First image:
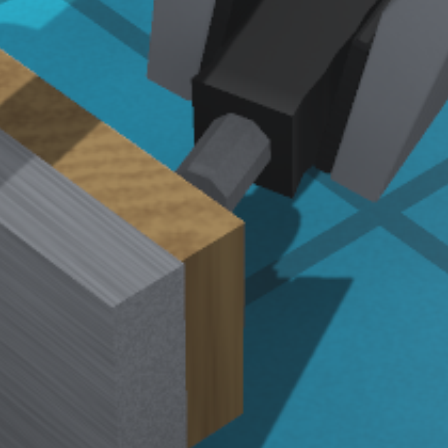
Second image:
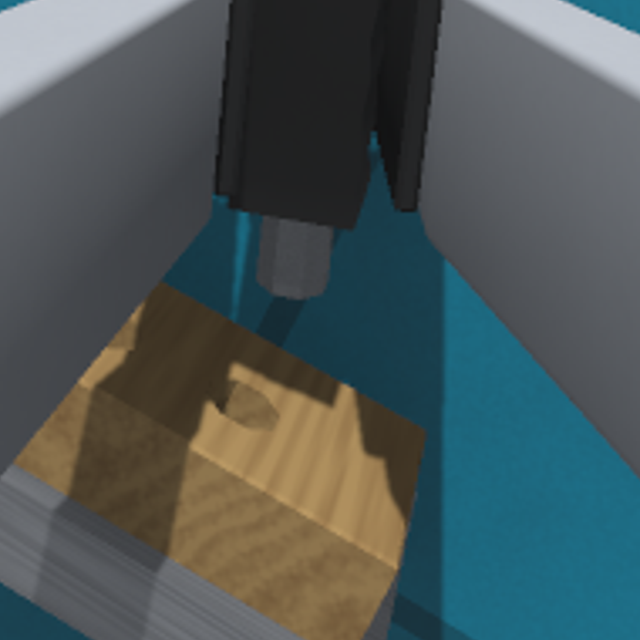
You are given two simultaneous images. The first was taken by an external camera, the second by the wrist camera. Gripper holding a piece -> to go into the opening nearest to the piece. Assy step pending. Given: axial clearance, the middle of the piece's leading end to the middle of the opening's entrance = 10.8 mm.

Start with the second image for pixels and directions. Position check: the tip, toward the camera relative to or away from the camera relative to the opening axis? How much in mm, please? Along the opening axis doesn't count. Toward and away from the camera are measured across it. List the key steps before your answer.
The second image: tip at (292,282), opening at (243,403)
The first image: tip at (199,196), opening at (123,215)
Let g be the gap along the axis, d the offset away from the second image's camera, and s the offset to the right in the second image
s ≈ -0.9 mm
In the second image it looks 11.6 mm out along the axis: 0.88 g + 0.47 d = 11.6
In the first image it looks 7.6 mm out along the axis: 0.87 g - 0.37 d + 0.32 s = 7.6
Solving: g = 10.9 mm, d = 4.3 mm
So: 4.3 mm away
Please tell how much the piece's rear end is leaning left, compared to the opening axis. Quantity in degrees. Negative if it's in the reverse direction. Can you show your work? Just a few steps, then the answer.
Tip at (292,282)
20 mm back along its center line: (313,81)
If it were straight, that would be at (383,97)
The difference has a component of 69.3 px left
At about 10.96 px/mm, that's 69.3 / 10.96 = 6.3 mm
Its rear end leans asin(6.3 / 20) = 18° that way, so its tip points right
So: 18
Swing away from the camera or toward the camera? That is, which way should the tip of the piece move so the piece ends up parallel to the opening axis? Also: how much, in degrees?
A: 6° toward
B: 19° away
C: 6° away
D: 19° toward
A
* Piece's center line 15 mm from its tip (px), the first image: (270,102)
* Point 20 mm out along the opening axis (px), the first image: (273,127)
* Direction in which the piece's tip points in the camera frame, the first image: [-0.47, 0.70, -0.53]
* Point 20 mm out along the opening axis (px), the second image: (335,217)
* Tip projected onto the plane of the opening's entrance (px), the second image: (244,378)
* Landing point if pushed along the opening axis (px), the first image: (118,244)
